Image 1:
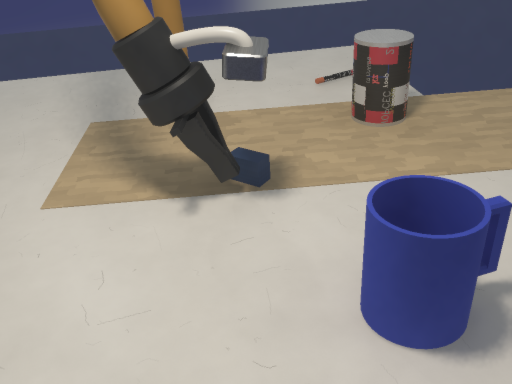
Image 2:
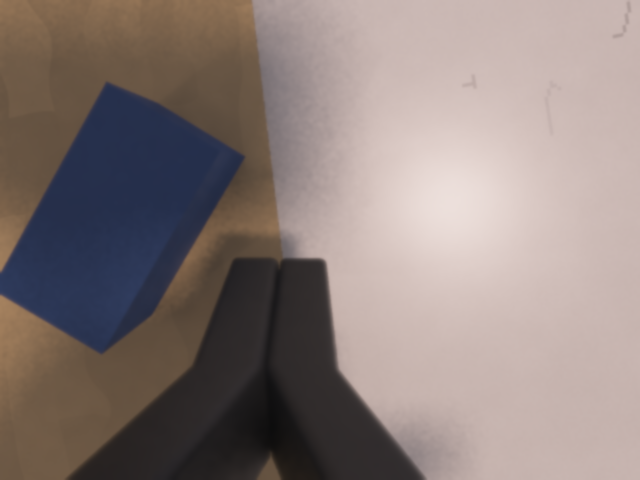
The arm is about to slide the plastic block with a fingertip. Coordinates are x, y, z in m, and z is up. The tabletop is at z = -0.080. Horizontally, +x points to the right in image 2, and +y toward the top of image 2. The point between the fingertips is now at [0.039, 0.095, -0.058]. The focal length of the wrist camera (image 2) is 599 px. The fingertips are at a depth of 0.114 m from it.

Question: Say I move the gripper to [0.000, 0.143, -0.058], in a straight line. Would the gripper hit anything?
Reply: Yes.

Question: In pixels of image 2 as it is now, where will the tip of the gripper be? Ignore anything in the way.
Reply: [65, 50]
